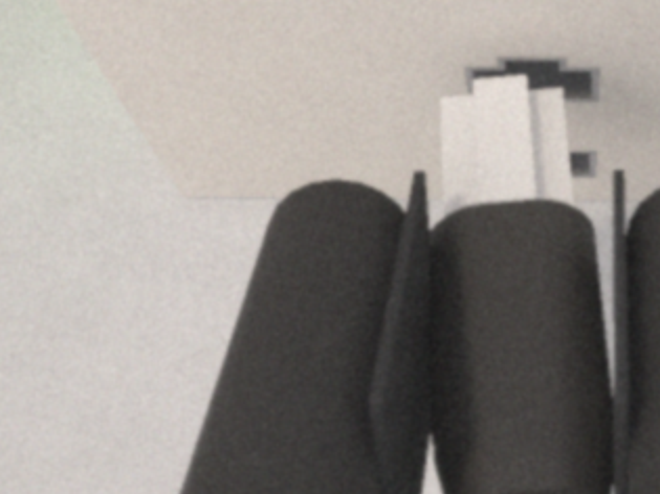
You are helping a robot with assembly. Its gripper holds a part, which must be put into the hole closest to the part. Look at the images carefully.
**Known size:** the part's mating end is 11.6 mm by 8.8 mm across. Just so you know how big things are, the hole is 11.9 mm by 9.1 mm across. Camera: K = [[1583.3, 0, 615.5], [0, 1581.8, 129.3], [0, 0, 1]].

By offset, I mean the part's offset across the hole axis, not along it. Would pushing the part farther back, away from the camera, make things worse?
No

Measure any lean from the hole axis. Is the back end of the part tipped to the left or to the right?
right

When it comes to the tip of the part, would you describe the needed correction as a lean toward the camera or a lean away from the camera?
Toward

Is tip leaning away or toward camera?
away

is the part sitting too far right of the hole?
no

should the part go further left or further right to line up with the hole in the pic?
further right
